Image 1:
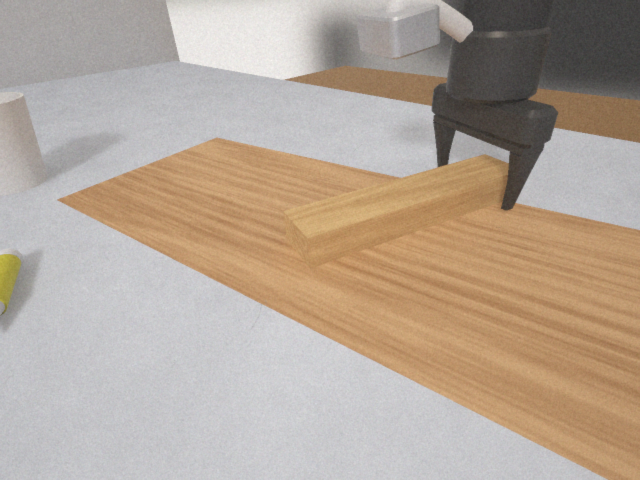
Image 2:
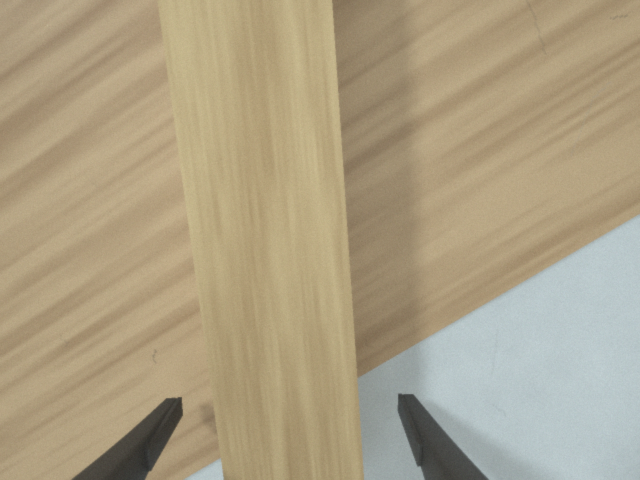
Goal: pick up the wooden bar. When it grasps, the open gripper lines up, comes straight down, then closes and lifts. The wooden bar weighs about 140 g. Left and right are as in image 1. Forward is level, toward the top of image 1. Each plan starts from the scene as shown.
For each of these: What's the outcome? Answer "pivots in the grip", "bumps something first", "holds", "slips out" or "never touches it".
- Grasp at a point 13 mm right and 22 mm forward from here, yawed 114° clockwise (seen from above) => slips out
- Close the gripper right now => holds
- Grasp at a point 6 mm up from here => holds
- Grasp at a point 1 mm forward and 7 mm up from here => holds
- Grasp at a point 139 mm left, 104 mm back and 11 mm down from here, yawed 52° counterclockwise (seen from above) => bumps something first
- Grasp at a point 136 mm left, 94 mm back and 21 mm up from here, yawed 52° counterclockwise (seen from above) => never touches it
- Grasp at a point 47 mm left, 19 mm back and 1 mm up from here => holds
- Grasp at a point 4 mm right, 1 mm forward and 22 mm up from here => never touches it
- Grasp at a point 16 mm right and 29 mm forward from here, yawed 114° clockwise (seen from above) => slips out
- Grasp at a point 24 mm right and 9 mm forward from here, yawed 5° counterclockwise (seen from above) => holds
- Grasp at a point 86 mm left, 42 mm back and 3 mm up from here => holds
